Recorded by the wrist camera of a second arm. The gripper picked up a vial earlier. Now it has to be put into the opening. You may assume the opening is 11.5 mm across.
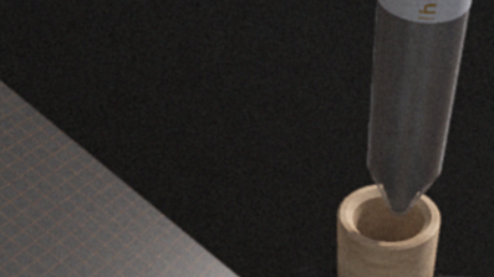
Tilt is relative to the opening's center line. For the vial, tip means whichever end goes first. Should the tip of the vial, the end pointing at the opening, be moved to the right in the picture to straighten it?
Yes
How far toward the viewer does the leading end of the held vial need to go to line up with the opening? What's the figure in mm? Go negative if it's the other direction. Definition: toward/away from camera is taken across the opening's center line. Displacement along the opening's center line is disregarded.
-1.9
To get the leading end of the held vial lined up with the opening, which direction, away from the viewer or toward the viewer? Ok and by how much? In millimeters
1.9 mm away
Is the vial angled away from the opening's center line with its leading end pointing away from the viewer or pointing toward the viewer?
Away
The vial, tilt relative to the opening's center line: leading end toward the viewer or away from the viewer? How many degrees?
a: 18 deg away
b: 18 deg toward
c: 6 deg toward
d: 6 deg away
d
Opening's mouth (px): [388, 213]
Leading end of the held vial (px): [398, 211]
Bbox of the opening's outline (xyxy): [352, 191, 425, 237]
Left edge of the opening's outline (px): [352, 211]
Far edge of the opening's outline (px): [390, 191]
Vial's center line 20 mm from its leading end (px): [411, 101]
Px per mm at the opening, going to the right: 6.4
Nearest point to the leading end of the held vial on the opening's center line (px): [389, 202]
